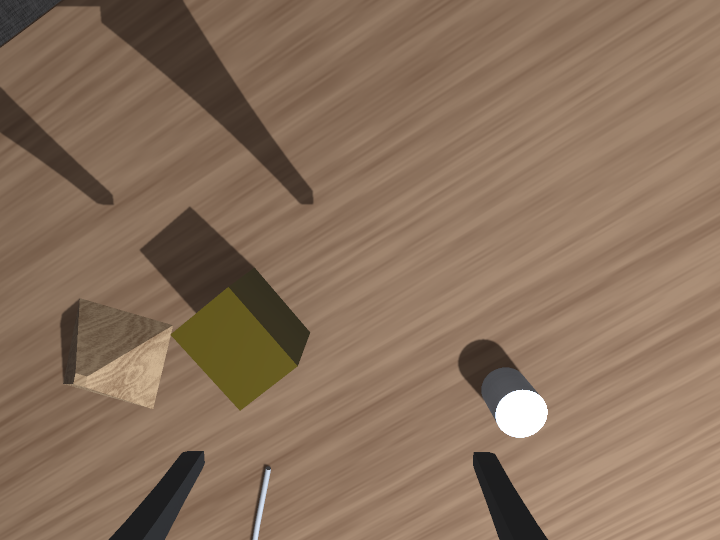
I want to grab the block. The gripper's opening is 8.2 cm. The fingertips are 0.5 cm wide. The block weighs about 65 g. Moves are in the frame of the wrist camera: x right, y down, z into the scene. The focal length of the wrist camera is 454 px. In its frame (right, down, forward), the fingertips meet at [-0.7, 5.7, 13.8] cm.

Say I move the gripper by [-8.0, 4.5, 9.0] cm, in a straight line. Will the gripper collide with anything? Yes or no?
No

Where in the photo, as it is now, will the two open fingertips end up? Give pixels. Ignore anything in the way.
[106, 473] and [268, 473]
